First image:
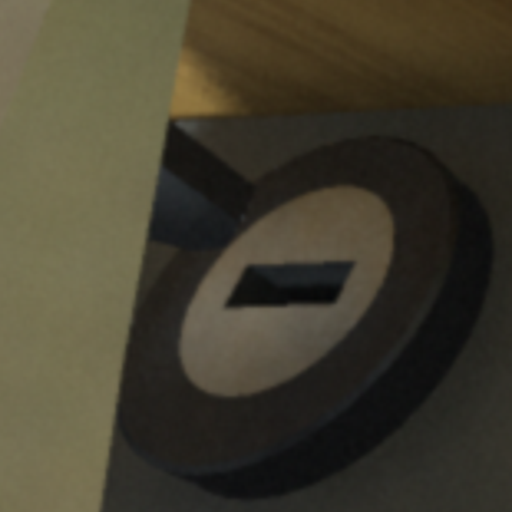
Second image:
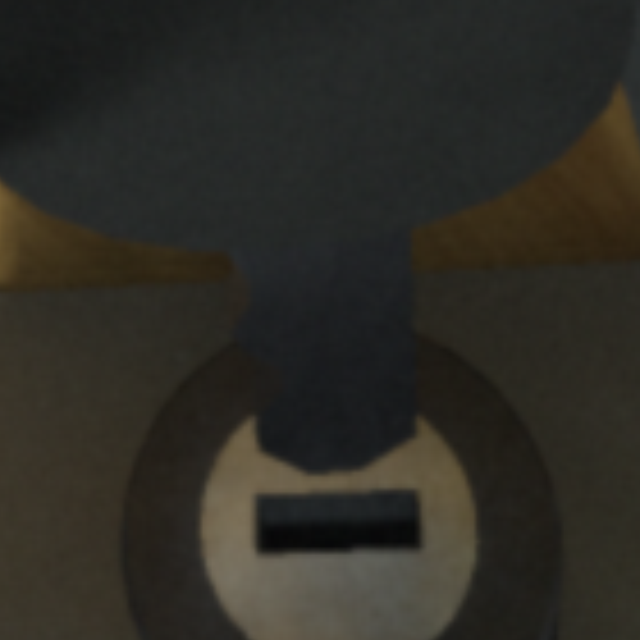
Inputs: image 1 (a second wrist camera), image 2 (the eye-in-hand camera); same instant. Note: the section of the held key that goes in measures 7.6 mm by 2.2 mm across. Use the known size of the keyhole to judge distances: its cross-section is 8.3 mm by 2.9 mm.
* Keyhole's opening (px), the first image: [290, 284]
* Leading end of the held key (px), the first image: [218, 232]
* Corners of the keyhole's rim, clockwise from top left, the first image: [246, 265], [357, 260], [336, 304], [222, 309]
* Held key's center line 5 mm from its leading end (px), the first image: [168, 196]
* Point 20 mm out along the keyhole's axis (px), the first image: [86, 141]
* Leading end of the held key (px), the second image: [332, 449]
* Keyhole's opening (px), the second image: [337, 521]
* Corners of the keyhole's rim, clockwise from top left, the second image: [253, 495], [418, 488], [424, 549], [255, 555]
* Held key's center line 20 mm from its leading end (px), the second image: [305, 216]
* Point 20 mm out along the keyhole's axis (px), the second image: [311, 324]
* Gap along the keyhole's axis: 8.2 mm
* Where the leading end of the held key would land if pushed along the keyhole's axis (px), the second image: [341, 521]
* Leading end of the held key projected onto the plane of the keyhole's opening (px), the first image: [293, 284]

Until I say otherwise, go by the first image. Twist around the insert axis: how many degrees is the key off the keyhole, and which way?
4°, counterclockwise

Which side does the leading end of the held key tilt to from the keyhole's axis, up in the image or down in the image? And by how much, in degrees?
0°
